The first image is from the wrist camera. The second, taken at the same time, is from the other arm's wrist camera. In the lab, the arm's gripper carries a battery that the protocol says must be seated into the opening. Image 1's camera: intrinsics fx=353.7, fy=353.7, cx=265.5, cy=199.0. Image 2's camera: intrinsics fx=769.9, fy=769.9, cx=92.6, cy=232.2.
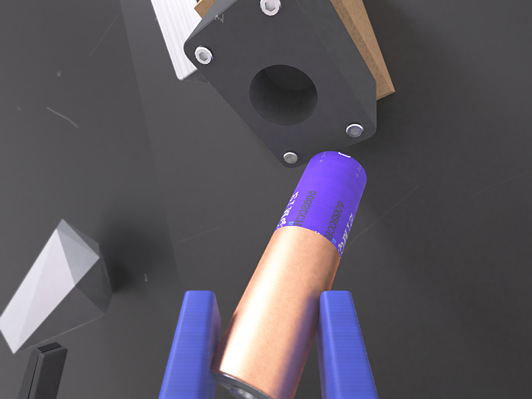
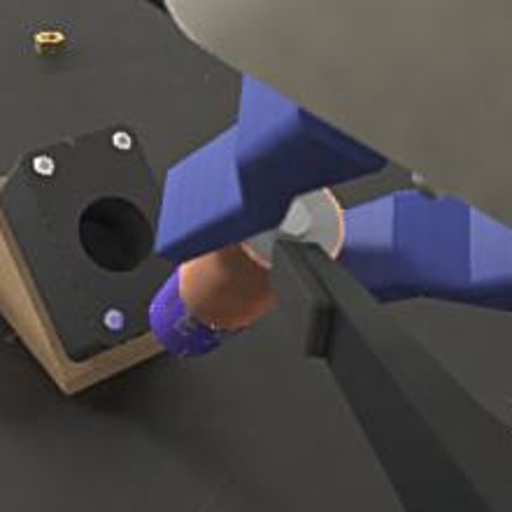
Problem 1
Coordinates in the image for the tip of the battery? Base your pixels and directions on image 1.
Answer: x=336, y=173
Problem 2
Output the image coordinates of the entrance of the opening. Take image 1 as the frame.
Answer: x=282, y=97
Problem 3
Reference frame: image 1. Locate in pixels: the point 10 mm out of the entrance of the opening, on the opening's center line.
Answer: x=276, y=118
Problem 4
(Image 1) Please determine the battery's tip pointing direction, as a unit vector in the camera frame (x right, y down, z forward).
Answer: [0.39, -0.72, 0.58]
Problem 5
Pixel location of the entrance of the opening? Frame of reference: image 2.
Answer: x=116, y=233
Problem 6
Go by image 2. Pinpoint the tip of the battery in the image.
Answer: x=187, y=319
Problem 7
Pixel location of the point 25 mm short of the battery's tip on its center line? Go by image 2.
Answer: x=217, y=290
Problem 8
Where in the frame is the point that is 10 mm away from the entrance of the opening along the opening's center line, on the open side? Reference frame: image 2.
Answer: x=131, y=220
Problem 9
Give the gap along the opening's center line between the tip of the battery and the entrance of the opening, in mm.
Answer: 8
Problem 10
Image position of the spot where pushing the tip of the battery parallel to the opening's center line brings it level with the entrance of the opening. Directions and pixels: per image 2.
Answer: x=172, y=326
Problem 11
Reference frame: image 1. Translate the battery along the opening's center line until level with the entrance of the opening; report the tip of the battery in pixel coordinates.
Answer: x=338, y=155
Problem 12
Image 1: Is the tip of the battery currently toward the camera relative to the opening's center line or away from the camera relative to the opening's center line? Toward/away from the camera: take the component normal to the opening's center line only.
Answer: away
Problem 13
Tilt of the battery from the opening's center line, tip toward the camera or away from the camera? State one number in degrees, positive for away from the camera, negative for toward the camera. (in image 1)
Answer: -2
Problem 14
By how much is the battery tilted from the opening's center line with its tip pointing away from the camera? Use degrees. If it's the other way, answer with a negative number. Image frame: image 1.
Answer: -2
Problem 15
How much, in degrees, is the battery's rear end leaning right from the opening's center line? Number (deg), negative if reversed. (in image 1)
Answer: -12
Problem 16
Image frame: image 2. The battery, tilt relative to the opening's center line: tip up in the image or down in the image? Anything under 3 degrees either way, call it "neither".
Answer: neither
